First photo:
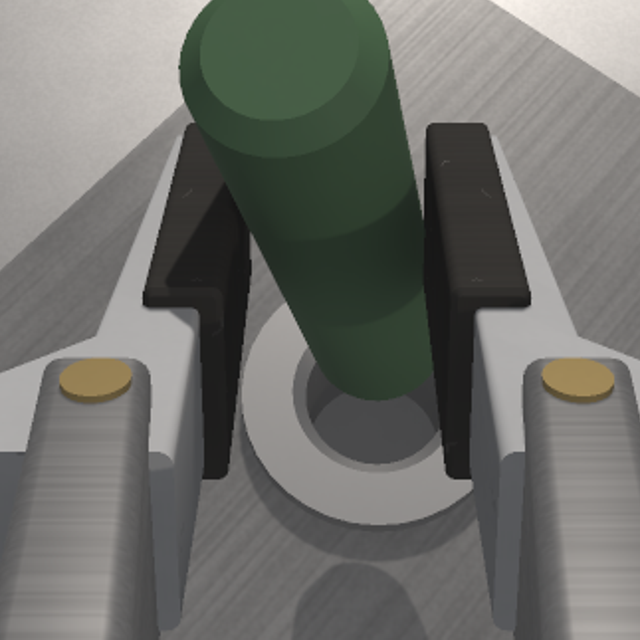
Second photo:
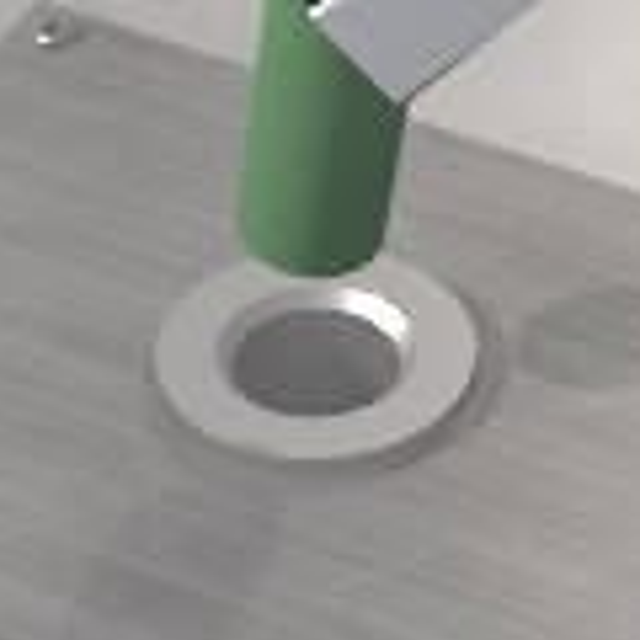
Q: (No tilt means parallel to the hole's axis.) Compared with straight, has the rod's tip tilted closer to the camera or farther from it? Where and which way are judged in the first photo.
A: Farther from the camera.
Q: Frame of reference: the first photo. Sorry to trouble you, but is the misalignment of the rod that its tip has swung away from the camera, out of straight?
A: Yes
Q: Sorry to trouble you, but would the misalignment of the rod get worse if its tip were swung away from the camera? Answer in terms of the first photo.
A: Yes
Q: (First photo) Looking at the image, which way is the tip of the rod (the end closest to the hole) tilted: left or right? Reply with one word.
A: right
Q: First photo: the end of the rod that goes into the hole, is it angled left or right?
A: right
